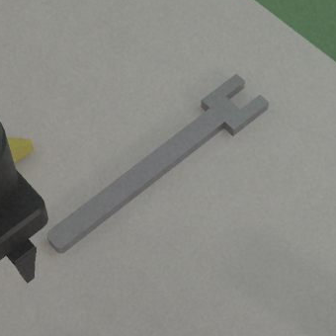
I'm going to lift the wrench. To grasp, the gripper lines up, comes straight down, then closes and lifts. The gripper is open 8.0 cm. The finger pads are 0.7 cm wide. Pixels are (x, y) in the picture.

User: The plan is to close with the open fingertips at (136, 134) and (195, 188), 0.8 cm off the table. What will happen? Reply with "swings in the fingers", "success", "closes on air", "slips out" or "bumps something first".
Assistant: success
